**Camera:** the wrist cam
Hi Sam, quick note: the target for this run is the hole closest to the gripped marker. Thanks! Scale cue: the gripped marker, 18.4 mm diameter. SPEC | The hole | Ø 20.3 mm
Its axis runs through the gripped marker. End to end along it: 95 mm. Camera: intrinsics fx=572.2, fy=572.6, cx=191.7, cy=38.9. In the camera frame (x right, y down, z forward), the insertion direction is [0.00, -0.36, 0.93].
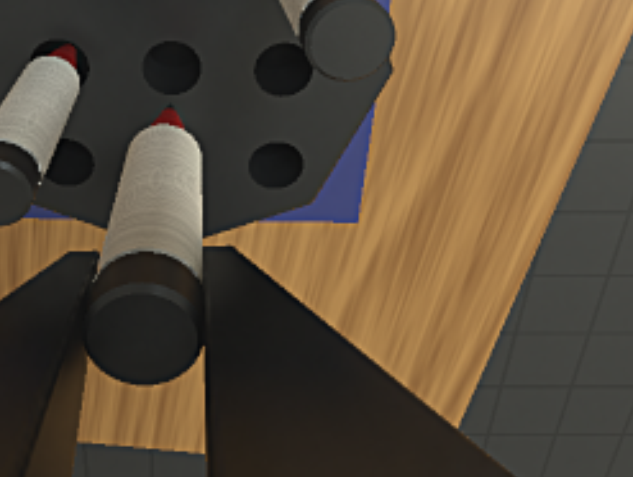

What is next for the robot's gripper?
Swing the gripped marker's back end 6° to the far side, pivoting on its leading end. Move the gripped marker 3.3 mm to the near side. Then guide it straight in.
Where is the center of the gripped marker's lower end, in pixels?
(170, 106)
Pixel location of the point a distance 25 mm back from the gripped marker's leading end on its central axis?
(166, 140)
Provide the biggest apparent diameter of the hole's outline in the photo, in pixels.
59
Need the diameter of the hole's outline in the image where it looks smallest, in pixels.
54
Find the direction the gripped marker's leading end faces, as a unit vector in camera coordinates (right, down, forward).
[0.01, -0.25, 0.97]
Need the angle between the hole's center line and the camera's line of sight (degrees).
24
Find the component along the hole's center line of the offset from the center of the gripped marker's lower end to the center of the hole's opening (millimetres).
21.4
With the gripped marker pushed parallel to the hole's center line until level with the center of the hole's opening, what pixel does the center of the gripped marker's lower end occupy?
(172, 77)
